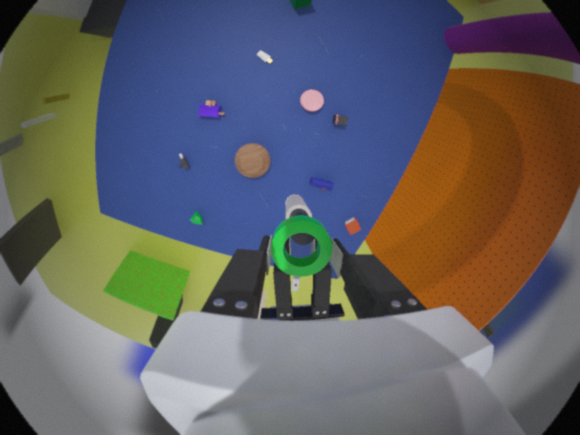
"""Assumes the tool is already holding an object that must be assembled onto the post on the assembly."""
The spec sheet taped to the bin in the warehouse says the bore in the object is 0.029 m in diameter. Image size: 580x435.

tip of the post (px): (303, 232)
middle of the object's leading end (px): (300, 242)
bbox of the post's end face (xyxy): [290, 220, 316, 245]
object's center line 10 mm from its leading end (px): (301, 247)
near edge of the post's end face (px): (300, 220)
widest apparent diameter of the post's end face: 26 px
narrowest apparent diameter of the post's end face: 25 px
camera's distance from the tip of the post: 17.6 cm
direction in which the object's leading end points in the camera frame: [0.01, -0.26, 0.97]

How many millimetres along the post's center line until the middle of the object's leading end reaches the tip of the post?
Can't tell exactly at this size: probably 0 to 8 mm. A closer look would settle it.
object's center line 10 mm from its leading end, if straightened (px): (301, 246)
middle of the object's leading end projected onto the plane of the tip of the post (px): (300, 241)

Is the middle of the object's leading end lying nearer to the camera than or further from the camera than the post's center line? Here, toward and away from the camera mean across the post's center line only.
further

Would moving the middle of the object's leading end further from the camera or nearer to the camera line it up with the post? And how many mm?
7 mm nearer

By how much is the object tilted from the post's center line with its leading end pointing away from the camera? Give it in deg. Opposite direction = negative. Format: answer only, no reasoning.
-2
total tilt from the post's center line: 3 degrees
